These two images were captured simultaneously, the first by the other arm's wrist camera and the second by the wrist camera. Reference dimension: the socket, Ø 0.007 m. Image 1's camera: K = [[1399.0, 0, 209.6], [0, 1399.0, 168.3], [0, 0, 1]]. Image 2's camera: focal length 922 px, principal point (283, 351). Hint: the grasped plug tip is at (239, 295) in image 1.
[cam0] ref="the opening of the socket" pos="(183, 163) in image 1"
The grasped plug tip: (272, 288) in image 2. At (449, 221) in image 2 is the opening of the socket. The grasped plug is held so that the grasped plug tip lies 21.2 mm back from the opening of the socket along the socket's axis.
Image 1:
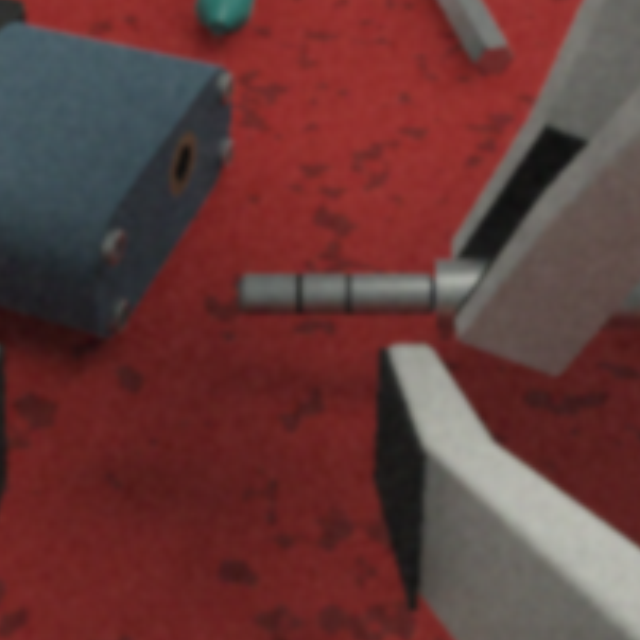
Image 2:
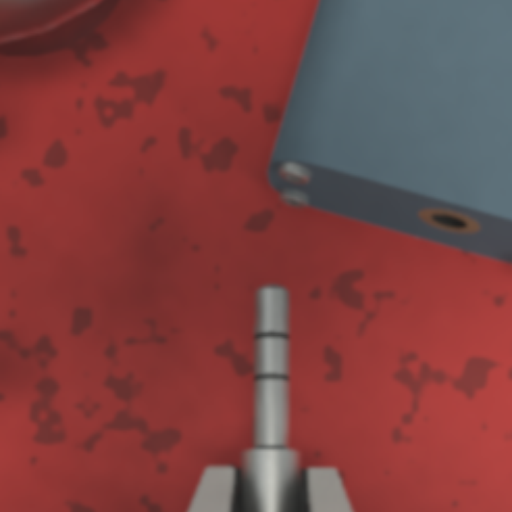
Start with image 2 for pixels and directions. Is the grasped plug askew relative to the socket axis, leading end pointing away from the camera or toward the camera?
away
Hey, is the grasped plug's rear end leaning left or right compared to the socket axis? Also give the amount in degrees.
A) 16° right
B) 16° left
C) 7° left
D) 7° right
A
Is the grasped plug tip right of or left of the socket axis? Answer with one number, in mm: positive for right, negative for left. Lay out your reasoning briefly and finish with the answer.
Leading end at (272, 288), socket at (449, 221)
Gap along the axis ≈ 21.2 mm
Pushed straight in, it lands at (304, 180)
Its miss has a component of 150.3 px left
Scale that way ≈ 5.41 px/mm
Offset = 150.3 / 5.41 = 27.8 mm
=> -27.8
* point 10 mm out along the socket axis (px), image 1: (236, 176)
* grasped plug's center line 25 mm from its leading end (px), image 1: (402, 294)
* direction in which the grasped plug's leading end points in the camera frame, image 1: [-0.99, 0.02, 0.14]
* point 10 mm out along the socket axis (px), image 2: (435, 272)
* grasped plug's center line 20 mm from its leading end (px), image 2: (271, 396)
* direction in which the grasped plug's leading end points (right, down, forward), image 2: [0.00, -0.97, 0.23]
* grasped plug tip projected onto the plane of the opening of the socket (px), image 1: (115, 261)
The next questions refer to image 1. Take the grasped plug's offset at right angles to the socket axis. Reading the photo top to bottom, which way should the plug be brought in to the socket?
Toward the top
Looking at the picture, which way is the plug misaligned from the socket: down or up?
Down
